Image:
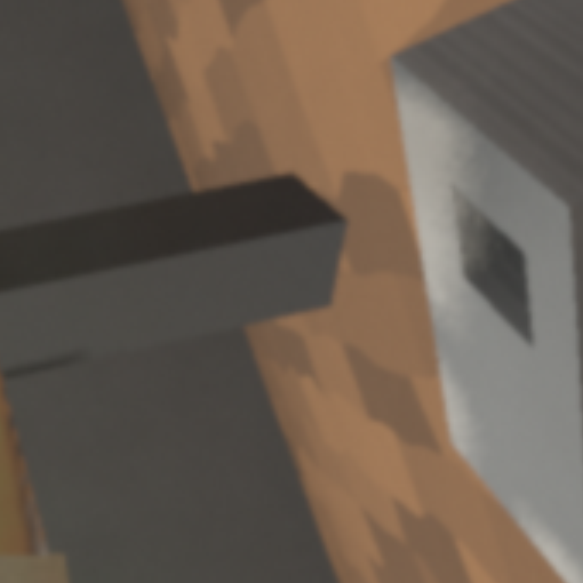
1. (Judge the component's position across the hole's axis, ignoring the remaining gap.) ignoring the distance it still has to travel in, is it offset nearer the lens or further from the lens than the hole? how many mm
further from the lens, 24 mm

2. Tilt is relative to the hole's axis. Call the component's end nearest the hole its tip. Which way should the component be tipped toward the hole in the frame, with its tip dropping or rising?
rising

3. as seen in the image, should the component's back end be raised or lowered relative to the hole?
it should be lowered.

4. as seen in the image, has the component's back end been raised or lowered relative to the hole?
it's been raised.

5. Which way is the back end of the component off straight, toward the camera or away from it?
Toward the camera, by 18°.

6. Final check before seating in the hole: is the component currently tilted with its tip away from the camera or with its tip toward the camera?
It is tilted with its tip 18° away from the camera.

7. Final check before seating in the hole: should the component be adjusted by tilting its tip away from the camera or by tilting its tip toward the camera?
It should be adjusted by tilting its tip 18° toward the camera.

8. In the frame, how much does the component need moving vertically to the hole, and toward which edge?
14 mm, toward the bottom edge

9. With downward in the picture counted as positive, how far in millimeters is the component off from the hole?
-14 mm
